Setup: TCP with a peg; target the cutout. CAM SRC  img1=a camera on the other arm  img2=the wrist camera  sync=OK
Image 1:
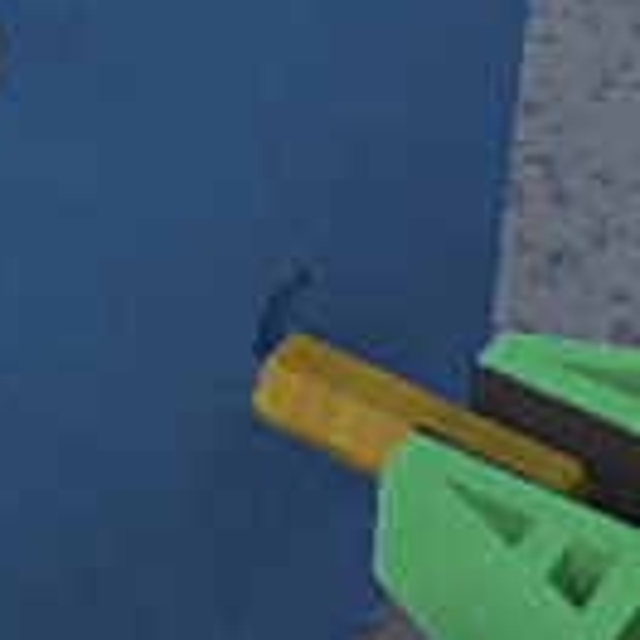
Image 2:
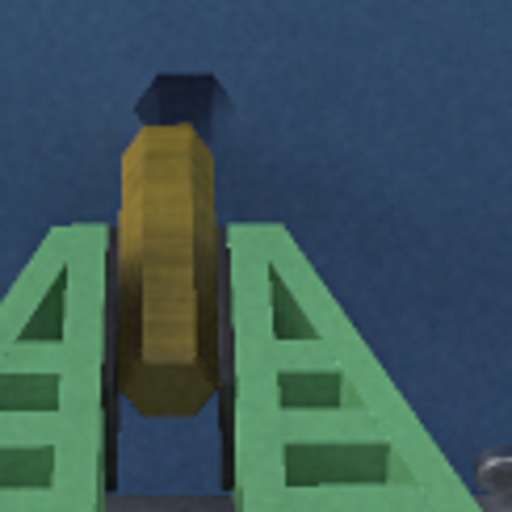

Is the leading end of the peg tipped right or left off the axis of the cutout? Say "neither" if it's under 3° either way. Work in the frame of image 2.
neither
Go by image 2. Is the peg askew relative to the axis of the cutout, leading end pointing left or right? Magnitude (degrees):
1° left
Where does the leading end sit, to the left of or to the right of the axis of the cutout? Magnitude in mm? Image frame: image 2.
1.8 mm left
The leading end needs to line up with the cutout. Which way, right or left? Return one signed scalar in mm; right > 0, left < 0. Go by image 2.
1.8
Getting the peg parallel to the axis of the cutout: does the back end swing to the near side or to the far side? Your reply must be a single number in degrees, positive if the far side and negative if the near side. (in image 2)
0
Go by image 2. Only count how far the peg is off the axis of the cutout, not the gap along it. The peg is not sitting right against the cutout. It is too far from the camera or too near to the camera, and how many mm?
Too far from the camera, by 5.4 mm.
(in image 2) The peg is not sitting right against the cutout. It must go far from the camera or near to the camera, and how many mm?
Near to the camera, by 5.4 mm.
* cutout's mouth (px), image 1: [285, 318]
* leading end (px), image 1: [274, 374]
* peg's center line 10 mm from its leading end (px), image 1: [366, 418]
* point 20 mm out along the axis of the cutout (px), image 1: [476, 409]
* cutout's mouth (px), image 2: [185, 109]
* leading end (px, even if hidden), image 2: [167, 151]
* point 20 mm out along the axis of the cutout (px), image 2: [185, 256]
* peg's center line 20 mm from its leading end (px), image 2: [168, 300]
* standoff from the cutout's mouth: 0.2 mm
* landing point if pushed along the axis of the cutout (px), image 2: [167, 150]
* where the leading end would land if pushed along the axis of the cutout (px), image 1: [272, 373]
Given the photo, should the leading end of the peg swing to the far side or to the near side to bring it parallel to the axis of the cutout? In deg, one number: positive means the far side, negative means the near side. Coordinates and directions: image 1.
0
